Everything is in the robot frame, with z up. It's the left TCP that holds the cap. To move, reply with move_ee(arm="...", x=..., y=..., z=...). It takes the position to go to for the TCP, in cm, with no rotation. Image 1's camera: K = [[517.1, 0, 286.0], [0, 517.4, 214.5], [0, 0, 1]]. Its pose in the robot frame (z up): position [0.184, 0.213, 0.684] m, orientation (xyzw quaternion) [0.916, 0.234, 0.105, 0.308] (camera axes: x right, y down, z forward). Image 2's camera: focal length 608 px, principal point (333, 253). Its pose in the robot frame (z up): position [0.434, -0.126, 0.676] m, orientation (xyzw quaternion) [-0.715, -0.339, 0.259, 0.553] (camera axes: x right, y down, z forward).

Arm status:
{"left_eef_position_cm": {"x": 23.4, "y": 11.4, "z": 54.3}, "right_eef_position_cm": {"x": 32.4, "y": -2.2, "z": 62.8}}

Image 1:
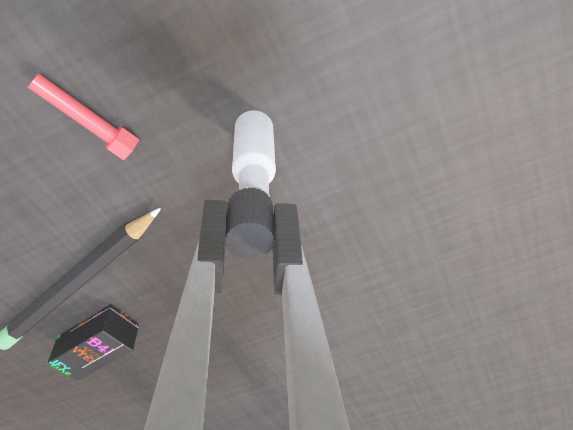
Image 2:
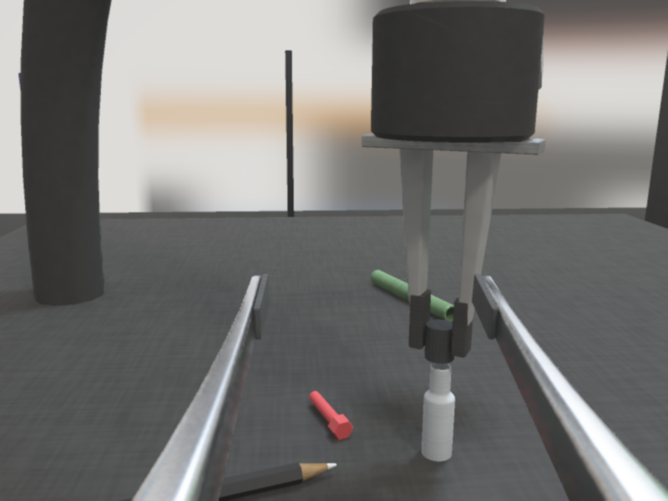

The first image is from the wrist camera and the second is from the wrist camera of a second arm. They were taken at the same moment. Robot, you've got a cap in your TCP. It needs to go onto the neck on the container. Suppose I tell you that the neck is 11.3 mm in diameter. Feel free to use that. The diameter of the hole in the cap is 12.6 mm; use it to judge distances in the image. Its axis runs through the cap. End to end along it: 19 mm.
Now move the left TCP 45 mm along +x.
move_ee(arm="left", x=27.9, y=11.4, z=54.3)
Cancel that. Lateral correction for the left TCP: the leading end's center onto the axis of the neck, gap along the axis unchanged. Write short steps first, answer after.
Now at {"x": 23.4, "y": 11.4, "z": 54.3}
Move by {"x": 0.1, "y": 0.0, "z": 0.0}
x: 23.4 + 0.1 = 23.5
y: 11.4 + 0.0 = 11.4
z: 54.3 + 0.0 = 54.3
=> move_ee(arm="left", x=23.5, y=11.4, z=54.3)
